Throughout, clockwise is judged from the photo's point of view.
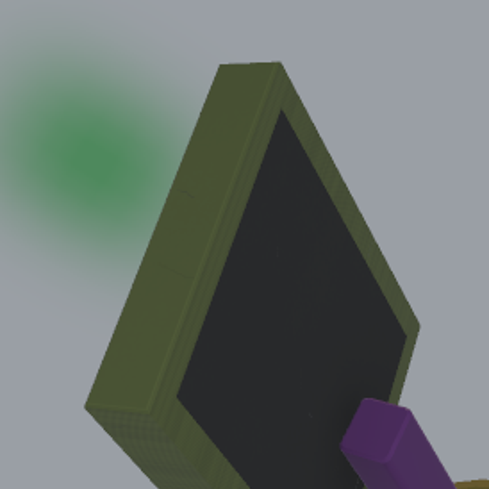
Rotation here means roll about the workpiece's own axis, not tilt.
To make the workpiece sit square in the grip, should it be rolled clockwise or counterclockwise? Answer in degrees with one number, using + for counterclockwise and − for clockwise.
-10

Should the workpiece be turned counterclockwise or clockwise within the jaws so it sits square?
Clockwise
